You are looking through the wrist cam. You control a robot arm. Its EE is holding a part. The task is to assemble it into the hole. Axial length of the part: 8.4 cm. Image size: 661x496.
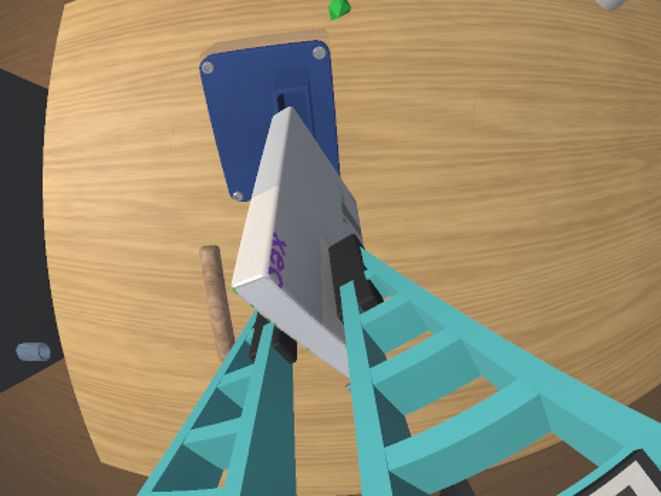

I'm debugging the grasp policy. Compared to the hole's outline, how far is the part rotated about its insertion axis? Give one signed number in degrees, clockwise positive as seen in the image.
-25°
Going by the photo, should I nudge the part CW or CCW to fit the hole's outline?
Nudge it 25° CW.
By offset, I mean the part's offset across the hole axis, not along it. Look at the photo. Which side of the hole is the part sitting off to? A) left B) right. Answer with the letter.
B
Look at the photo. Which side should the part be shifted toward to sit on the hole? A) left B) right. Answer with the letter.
A
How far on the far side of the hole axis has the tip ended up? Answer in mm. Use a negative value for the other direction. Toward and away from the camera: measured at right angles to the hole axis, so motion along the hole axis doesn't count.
-0.6
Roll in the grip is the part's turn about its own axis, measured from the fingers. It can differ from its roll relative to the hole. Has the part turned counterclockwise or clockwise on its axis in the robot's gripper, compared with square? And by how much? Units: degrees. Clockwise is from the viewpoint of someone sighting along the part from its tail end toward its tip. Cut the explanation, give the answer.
0°
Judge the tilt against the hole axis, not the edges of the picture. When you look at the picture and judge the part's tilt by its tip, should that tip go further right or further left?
The tip should go further left.
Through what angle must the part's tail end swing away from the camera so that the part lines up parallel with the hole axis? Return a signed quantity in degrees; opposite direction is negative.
-1
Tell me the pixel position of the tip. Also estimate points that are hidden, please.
[317, 162]
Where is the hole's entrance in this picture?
[299, 153]
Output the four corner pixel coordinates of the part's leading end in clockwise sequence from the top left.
[272, 116], [291, 105], [356, 202], [339, 210]
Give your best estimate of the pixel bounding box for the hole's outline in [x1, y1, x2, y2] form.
[276, 91, 318, 206]
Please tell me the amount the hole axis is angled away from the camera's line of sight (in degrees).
28
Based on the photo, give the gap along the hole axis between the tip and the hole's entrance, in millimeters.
9.6
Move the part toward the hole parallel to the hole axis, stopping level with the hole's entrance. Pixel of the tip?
[316, 151]
